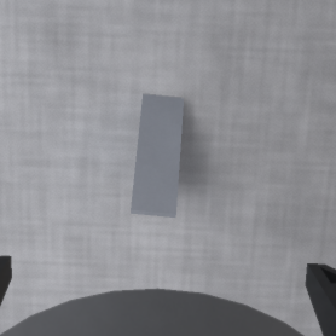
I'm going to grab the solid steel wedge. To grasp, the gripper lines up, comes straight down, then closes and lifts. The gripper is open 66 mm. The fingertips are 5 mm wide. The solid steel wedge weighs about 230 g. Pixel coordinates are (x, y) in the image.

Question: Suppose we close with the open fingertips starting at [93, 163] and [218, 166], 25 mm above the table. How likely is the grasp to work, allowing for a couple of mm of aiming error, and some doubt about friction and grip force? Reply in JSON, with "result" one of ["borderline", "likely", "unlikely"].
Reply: {"result": "likely"}
